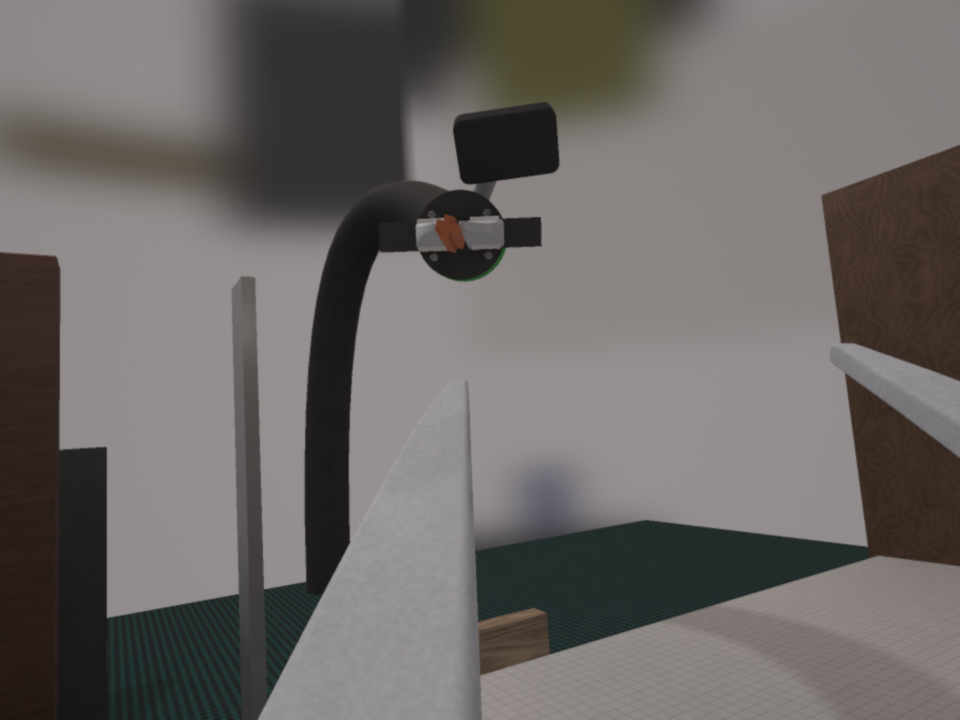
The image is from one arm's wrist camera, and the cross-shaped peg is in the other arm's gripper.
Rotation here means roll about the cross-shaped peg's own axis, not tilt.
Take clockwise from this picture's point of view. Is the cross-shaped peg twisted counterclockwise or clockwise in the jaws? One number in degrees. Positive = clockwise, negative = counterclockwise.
18.8
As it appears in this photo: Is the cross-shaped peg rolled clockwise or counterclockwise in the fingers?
clockwise
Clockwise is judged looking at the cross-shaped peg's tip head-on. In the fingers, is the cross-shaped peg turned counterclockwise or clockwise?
clockwise
